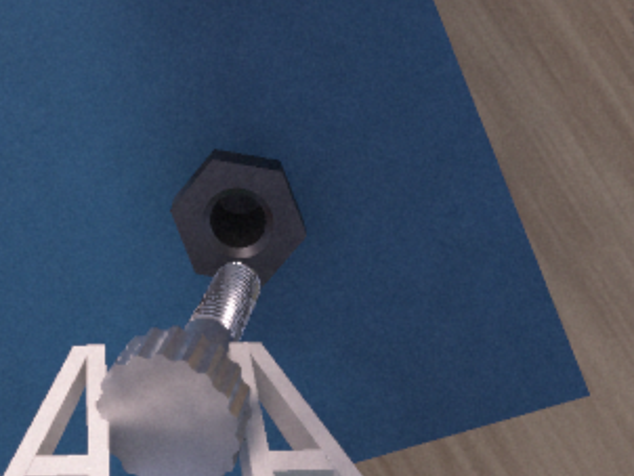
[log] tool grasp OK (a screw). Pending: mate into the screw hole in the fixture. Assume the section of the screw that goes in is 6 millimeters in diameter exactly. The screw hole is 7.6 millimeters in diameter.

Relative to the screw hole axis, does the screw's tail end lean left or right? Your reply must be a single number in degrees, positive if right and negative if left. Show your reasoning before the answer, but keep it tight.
Tip at [238, 283]
30 mm back along its center line: [169, 417]
If it were straight, that would be at [234, 394]
The difference has a component of 64.4 px left
At about 10.62 px/mm, that's 64.4 / 10.62 = 6.1 mm
Its tail end leans asin(6.1 / 30) = 12° that way, so its tip points right
=> -12

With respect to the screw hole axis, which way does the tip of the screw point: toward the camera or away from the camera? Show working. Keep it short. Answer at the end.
Tip at [238, 283]
30 mm back along its center line: [169, 417]
If it were straight, that would be at [234, 394]
The difference has a component of 34.9 px away from the camera
At about 10.17 px/mm, that's 34.9 / 10.17 = 3.4 mm
Its tail end leans asin(3.4 / 30) = 7° that way, so its tip points toward the camera
=> Toward

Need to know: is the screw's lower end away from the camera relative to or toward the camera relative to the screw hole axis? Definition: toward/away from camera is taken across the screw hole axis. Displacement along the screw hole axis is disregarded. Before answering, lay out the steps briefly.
Tip at [238, 283], screw hole at [237, 223]
Gap along the axis ≈ 8.6 mm
Pushed straight in, it lands at [239, 261]
Its miss has a component of 37.6 px away from the camera
Scale that way ≈ 7.25 px/mm
Offset = 37.6 / 7.25 = 5.2 mm
=> Away
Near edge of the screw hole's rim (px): [239, 195]
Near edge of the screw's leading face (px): [238, 261]
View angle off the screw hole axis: 16°
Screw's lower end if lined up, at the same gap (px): [236, 242]
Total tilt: 13°
